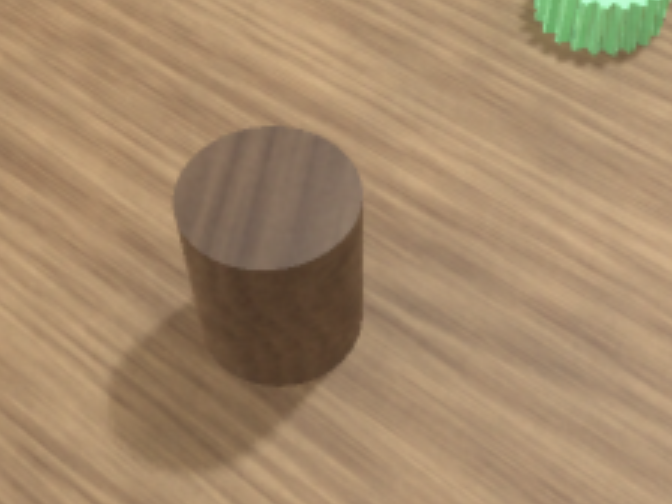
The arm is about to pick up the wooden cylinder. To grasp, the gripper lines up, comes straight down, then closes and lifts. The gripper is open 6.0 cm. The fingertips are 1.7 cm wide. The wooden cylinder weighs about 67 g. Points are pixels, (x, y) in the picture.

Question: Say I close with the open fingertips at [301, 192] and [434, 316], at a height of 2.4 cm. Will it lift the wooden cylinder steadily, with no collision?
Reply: No.
